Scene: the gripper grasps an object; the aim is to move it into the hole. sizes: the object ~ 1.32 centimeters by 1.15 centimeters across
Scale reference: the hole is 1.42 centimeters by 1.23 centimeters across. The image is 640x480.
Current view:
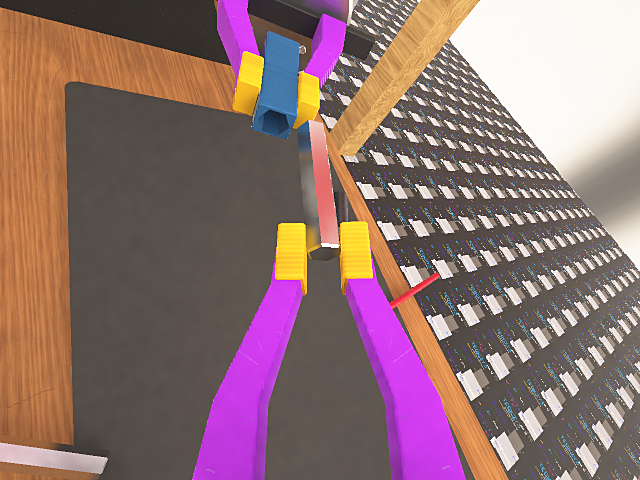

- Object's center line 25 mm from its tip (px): (315, 173)
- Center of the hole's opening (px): (273, 123)
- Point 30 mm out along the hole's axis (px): (269, 176)
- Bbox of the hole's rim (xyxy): [258, 110, 289, 135]
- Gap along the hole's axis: 1 mm
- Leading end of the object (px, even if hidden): (311, 130)
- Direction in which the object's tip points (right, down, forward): [-0.09, -0.86, 0.51]
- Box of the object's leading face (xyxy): [299, 120, 323, 139]

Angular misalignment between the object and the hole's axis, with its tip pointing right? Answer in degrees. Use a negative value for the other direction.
-4
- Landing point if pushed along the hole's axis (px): (311, 129)

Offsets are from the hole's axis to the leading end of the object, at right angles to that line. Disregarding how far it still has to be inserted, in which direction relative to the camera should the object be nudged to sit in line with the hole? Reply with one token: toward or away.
toward

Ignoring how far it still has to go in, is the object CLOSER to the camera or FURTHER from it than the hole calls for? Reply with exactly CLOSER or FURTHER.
FURTHER
